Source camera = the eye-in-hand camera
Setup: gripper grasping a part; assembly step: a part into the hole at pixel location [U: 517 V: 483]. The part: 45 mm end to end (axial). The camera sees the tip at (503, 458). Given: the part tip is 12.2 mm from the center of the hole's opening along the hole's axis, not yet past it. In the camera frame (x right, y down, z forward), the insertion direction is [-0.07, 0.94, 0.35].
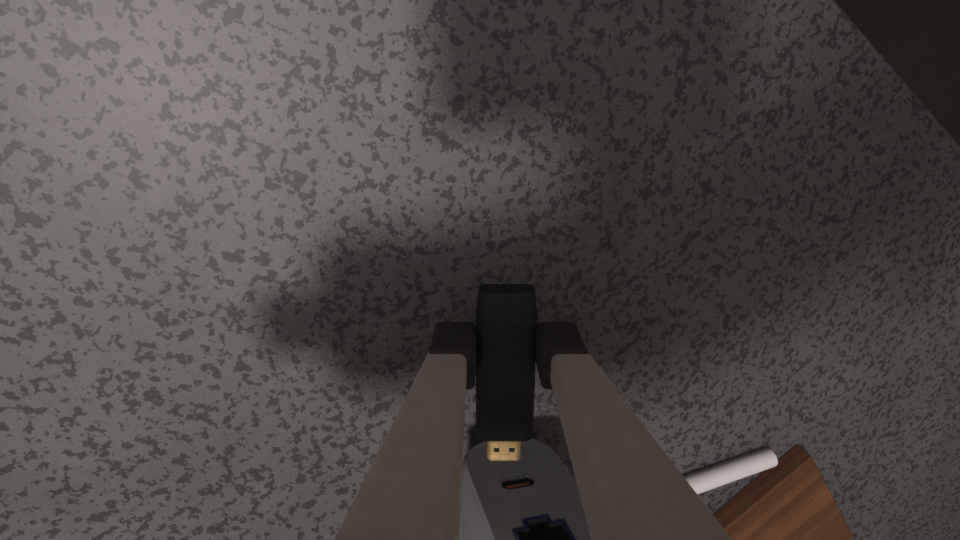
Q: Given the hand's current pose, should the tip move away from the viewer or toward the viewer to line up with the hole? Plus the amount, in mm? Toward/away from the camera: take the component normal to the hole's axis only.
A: Away, 5.7 mm

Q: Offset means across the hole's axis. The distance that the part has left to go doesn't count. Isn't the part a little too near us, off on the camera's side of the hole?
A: Yes

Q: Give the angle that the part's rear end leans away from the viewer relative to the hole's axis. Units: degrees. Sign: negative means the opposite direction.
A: 2

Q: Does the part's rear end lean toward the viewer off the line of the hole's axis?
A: No
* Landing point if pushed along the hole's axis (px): (499, 496)

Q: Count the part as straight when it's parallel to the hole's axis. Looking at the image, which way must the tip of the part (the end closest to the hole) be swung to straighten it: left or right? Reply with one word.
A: left
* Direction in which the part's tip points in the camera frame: [0.00, 0.96, 0.30]

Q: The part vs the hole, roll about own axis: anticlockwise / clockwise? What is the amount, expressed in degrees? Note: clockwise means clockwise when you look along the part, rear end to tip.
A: Clockwise, 17 degrees

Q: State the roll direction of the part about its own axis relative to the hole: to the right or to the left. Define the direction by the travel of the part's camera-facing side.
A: Left

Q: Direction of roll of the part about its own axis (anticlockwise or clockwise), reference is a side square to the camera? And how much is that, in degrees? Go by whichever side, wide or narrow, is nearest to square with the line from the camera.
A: Anticlockwise, 3 degrees

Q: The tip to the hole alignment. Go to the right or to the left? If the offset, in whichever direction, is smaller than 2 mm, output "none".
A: Right

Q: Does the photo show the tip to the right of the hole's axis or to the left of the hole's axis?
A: Left
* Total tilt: 5 degrees
